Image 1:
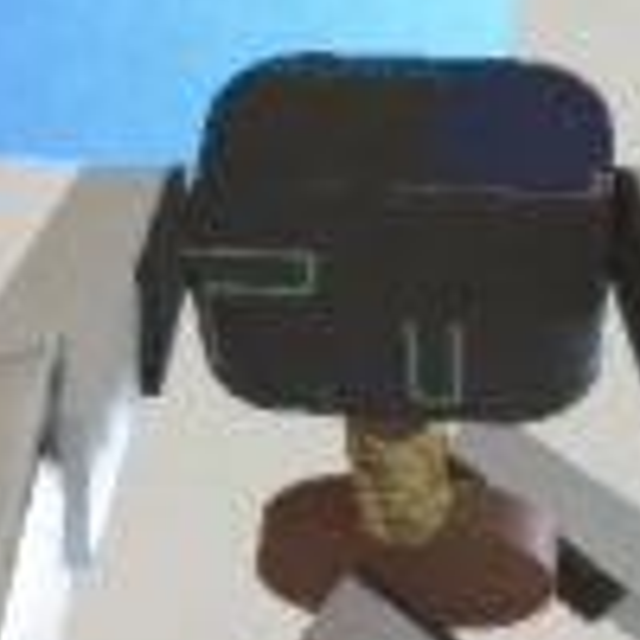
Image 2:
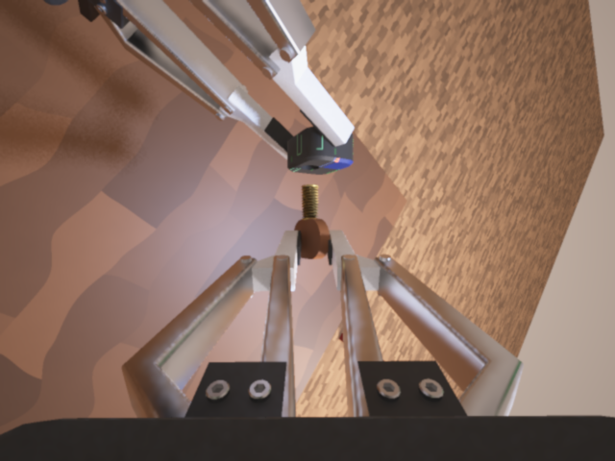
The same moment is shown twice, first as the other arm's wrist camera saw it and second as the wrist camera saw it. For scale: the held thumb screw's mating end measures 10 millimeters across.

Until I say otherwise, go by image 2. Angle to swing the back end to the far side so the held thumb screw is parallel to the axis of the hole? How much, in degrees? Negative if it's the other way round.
0

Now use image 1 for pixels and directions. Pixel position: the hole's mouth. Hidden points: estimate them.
[387, 338]

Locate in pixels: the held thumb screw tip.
[392, 401]

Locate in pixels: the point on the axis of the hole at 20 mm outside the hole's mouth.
[397, 455]

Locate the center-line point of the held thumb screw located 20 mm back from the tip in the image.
[402, 507]

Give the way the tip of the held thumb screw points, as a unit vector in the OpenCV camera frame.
[-0.05, -0.65, -0.75]

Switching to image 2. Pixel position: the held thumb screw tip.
[309, 185]

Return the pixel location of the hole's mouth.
[309, 167]

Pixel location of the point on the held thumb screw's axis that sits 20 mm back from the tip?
[310, 221]

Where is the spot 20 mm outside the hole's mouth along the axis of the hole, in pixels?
[309, 202]

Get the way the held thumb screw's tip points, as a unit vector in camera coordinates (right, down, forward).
[-0.01, -1.00, 0.01]

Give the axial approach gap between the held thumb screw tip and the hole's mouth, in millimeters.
10

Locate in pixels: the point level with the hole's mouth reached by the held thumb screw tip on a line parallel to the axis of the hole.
[309, 167]

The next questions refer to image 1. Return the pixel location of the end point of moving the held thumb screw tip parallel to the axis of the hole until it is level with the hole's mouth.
[387, 338]
